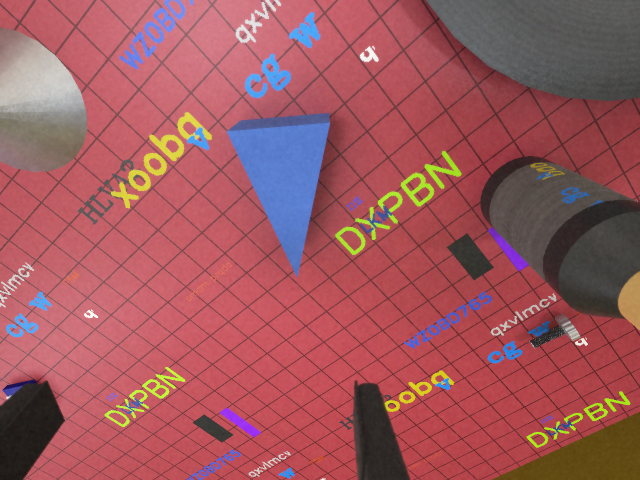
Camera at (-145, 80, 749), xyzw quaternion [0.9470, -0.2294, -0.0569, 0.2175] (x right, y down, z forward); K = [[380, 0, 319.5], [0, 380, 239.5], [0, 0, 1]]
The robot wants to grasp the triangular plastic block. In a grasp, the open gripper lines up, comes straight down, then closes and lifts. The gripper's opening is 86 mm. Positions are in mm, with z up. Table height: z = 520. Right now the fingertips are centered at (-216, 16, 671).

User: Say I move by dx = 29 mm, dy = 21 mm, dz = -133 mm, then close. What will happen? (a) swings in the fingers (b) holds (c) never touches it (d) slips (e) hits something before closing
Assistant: b

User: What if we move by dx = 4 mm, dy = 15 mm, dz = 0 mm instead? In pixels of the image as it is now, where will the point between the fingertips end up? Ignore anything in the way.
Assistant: (184, 362)

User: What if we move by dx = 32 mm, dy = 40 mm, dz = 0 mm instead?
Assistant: (219, 247)
